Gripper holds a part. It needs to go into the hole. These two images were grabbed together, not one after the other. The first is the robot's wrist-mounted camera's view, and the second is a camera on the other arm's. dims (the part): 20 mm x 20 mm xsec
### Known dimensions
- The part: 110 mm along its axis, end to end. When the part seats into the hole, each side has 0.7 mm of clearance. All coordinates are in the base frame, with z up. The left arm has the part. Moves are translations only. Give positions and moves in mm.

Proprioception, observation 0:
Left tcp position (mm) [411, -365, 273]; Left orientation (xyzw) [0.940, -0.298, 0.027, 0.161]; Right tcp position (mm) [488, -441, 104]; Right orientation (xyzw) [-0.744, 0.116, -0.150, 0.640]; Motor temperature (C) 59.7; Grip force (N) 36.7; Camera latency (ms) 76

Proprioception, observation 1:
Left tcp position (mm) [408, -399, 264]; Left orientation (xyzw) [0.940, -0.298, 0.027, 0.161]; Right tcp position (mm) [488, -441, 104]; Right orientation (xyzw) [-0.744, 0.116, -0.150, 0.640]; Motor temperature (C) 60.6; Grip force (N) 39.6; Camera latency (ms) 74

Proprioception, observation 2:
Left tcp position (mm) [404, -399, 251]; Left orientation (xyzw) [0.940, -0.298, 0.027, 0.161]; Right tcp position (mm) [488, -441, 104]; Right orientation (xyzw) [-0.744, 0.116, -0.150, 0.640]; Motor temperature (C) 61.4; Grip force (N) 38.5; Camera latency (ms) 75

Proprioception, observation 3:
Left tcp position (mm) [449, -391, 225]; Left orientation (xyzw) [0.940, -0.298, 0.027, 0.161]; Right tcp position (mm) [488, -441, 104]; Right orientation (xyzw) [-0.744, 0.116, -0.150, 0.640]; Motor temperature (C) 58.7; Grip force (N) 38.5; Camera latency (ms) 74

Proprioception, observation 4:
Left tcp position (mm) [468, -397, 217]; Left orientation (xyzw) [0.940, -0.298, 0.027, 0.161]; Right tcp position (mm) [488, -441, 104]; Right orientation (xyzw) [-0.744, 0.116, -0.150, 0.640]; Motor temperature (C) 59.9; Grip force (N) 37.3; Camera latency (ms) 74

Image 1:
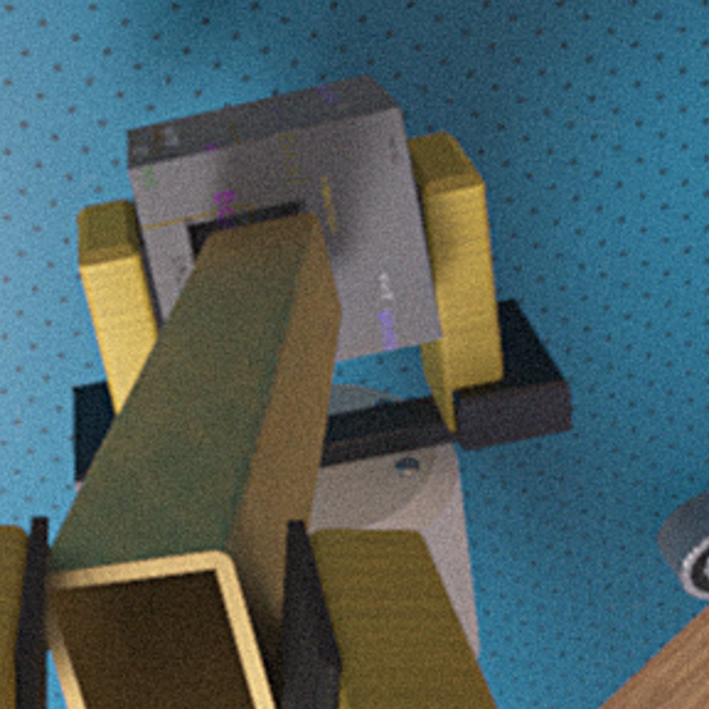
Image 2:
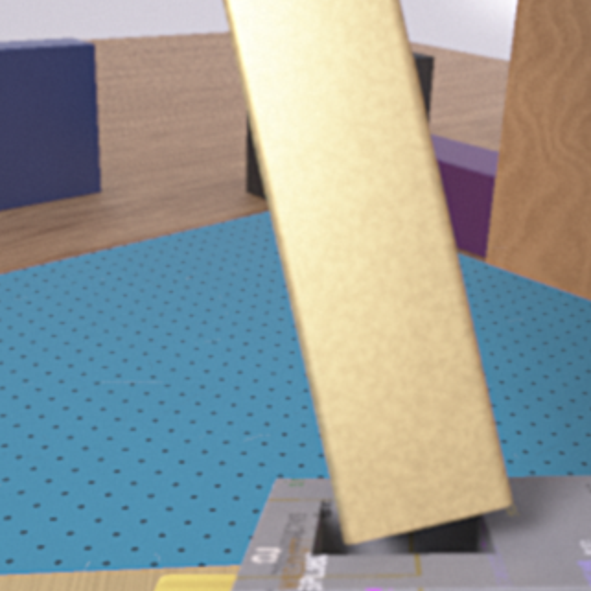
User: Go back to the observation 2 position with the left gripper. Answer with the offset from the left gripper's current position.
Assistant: [-64, -2, 34]
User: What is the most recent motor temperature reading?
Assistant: 59.9 C
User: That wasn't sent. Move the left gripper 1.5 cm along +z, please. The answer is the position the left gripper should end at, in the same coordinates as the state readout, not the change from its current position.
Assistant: [468, -397, 232]
